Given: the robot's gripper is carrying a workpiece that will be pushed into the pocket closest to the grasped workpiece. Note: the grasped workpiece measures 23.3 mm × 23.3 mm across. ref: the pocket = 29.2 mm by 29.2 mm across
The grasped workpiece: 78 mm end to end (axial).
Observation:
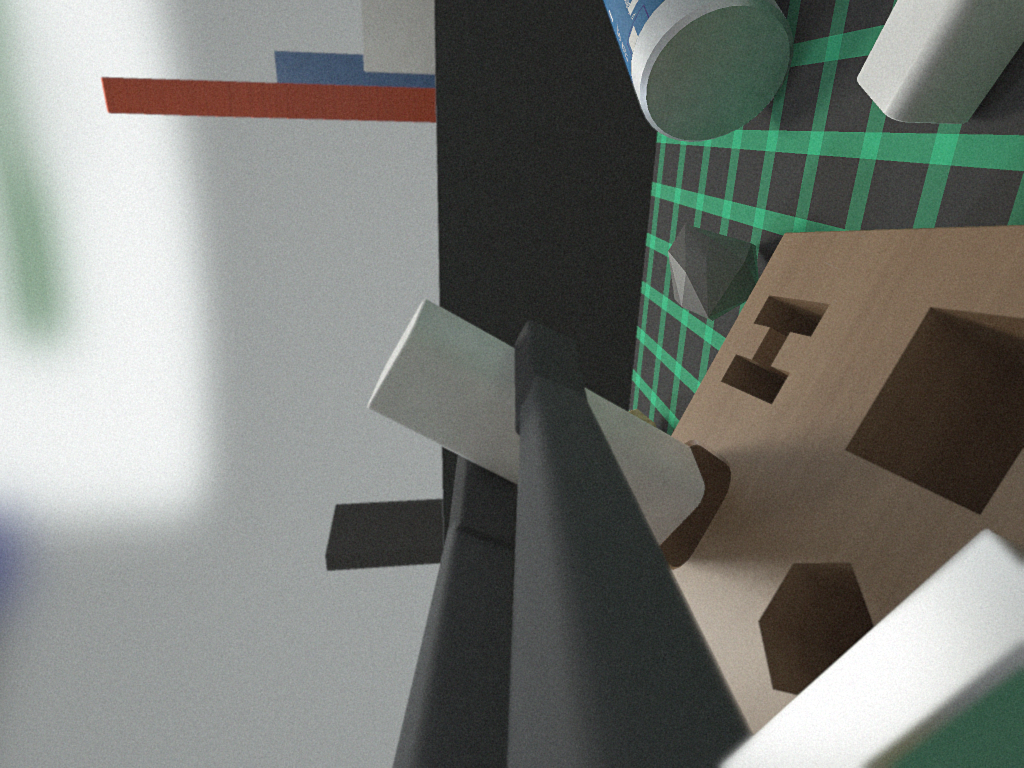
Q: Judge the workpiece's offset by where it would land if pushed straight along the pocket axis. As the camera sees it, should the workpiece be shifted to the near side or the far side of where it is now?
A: the far side
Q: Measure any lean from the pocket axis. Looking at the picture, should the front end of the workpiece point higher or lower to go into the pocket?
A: higher
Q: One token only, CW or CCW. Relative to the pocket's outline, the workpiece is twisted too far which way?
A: CW
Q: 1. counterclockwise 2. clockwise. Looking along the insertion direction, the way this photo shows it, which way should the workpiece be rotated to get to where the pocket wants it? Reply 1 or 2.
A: 1
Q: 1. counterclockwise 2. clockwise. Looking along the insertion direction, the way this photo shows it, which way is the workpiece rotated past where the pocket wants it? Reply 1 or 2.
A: 2
